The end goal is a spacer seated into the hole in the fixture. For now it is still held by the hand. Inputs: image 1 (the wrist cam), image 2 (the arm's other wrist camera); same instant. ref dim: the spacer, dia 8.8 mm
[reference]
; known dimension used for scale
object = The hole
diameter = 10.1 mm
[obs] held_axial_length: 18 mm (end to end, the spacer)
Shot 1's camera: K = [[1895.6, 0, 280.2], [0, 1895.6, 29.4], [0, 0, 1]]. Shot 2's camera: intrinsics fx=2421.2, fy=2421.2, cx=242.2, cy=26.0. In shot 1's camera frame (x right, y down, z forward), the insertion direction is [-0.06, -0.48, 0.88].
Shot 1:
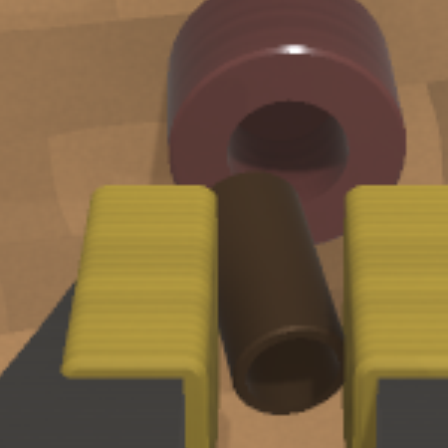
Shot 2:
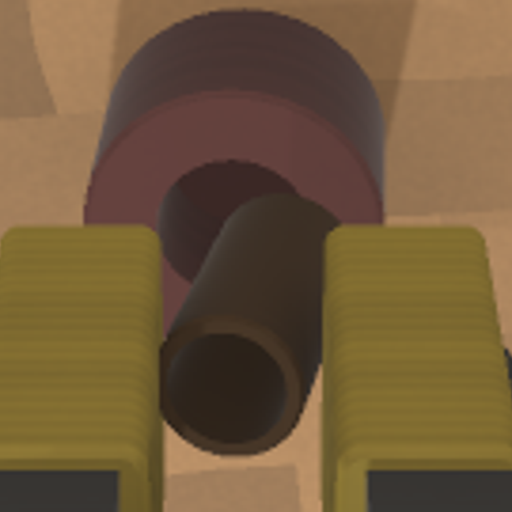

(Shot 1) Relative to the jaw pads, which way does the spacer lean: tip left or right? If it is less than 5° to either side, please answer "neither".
Left

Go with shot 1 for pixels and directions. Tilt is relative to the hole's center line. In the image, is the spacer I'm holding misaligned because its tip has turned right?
No

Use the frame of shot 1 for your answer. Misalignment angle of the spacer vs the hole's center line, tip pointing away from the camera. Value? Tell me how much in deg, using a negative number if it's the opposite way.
-6

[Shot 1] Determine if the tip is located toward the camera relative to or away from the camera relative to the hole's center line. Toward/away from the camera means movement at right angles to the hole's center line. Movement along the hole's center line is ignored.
Away

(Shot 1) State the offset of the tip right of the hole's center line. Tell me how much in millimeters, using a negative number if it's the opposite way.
-3.7

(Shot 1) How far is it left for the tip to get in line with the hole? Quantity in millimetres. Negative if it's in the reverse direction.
-3.7
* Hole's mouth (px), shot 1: (288, 153)
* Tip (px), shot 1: (247, 215)
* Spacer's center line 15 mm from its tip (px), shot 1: (284, 344)
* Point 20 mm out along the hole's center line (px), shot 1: (304, 299)
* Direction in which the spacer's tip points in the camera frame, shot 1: [-0.20, -0.55, 0.81]
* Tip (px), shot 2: (285, 259)
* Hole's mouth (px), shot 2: (233, 228)
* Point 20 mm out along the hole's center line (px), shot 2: (213, 396)
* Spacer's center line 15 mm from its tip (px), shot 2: (237, 364)
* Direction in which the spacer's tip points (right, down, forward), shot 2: [0.20, -0.31, 0.93]
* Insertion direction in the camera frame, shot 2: [0.06, -0.41, 0.91]
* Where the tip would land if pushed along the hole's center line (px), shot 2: (289, 208)
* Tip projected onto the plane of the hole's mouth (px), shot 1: (244, 170)
